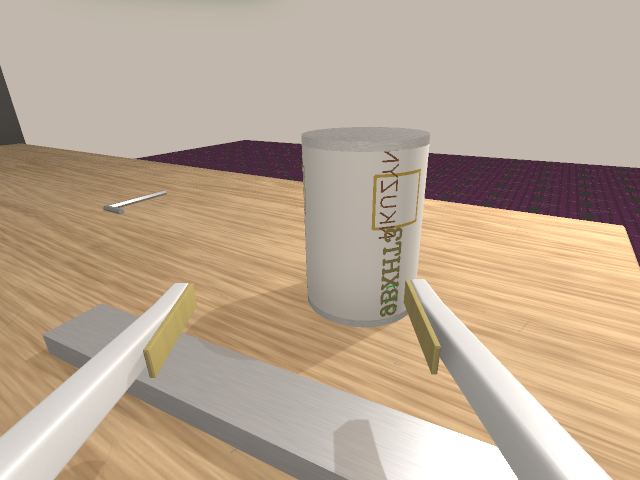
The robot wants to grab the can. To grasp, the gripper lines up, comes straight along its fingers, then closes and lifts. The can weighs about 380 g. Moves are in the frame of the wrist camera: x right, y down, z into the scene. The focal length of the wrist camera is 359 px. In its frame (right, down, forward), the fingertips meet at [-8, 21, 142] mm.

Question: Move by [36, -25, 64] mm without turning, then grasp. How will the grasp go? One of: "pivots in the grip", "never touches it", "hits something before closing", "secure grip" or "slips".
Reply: slips

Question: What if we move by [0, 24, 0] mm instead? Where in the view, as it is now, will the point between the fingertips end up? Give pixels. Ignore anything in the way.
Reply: [299, 353]

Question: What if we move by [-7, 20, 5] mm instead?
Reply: [283, 339]

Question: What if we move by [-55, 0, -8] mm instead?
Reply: [151, 295]

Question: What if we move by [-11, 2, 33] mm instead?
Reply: [281, 287]
